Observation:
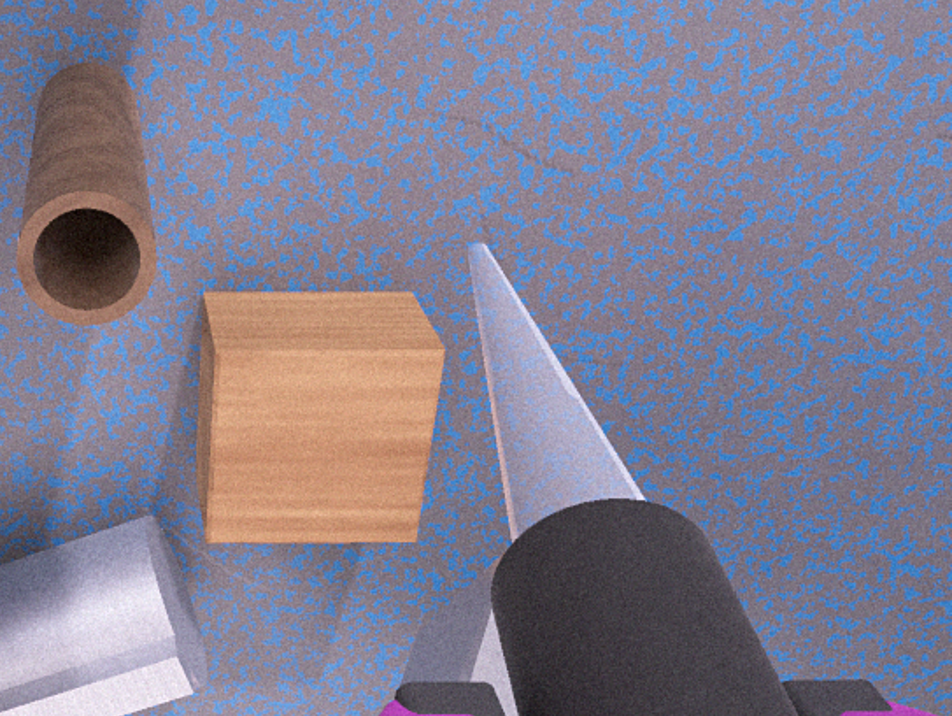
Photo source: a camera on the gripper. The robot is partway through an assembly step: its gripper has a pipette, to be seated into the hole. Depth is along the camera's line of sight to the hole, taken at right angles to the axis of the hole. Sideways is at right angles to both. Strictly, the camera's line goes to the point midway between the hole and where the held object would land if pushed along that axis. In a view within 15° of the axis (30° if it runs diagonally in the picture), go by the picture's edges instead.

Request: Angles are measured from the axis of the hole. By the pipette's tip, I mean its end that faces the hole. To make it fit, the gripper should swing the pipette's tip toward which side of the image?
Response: Left
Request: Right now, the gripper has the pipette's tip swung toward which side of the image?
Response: Right
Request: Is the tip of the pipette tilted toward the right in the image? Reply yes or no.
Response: yes
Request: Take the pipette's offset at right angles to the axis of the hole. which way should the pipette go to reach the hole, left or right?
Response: left
